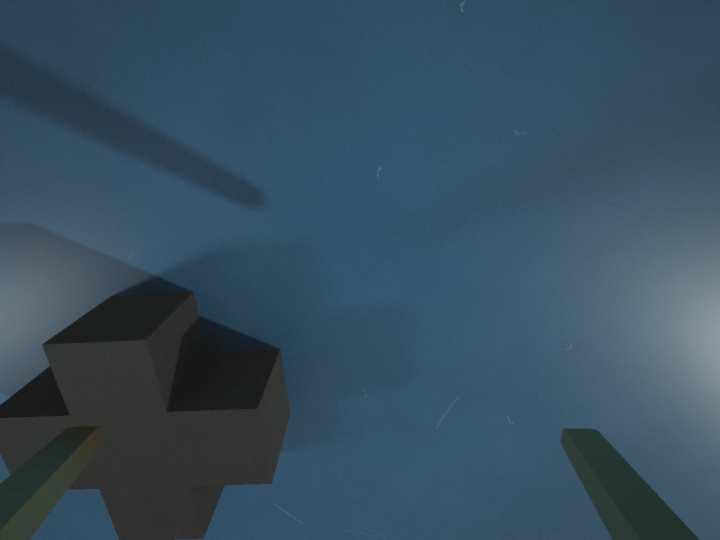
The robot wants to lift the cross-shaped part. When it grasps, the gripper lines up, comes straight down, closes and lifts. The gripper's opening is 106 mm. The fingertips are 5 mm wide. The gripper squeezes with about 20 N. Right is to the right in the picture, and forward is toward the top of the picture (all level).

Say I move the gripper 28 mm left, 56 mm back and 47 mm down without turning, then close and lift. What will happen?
It's held firmly, and lifts cleanly.

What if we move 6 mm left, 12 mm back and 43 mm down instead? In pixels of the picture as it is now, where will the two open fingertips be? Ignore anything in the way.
(169, 368) and (479, 368)

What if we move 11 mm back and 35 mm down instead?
(176, 380) and (506, 380)

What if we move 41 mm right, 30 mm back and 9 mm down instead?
(293, 495) and (679, 498)
